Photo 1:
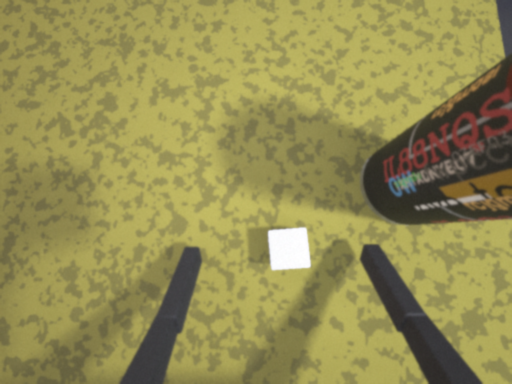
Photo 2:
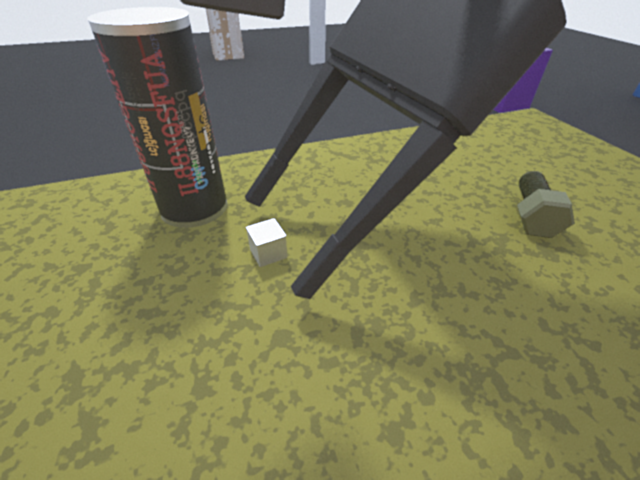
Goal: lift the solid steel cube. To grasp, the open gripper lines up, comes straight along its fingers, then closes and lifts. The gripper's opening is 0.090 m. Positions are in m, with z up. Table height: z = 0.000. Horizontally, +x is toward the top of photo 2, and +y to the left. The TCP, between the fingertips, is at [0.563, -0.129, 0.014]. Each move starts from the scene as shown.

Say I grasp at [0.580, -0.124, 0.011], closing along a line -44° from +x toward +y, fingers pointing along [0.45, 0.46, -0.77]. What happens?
It's held firmly, and lifts cleanly.

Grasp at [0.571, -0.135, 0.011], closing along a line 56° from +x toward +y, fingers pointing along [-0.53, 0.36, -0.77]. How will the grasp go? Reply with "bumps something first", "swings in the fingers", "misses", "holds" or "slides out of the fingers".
slides out of the fingers

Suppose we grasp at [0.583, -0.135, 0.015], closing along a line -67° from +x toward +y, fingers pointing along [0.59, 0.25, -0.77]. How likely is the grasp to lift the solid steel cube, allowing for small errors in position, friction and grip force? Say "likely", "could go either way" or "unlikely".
likely

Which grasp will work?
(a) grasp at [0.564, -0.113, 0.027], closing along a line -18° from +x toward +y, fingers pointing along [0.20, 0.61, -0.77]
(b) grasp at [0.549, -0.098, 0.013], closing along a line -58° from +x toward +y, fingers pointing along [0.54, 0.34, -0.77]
(b)

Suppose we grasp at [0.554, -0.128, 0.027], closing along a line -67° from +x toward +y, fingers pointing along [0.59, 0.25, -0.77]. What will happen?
The fingers miss it, and close on air.

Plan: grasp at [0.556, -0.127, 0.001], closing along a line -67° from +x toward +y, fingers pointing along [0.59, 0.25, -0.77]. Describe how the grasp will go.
A finger hits the table on the way in.
